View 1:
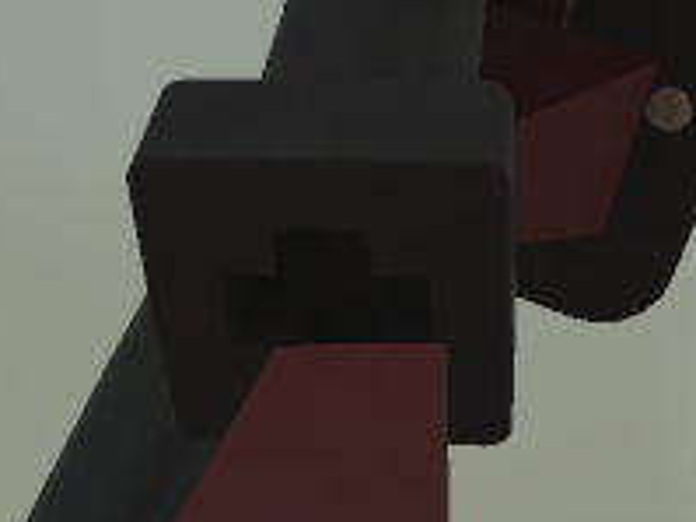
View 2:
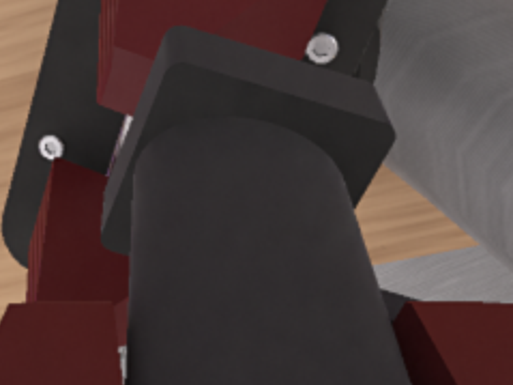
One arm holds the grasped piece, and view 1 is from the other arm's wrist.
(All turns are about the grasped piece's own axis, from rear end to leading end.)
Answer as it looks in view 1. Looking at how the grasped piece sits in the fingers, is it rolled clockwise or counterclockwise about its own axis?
Counterclockwise
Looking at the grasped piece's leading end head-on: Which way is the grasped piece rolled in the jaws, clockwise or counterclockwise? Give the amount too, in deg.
Counterclockwise, 15°
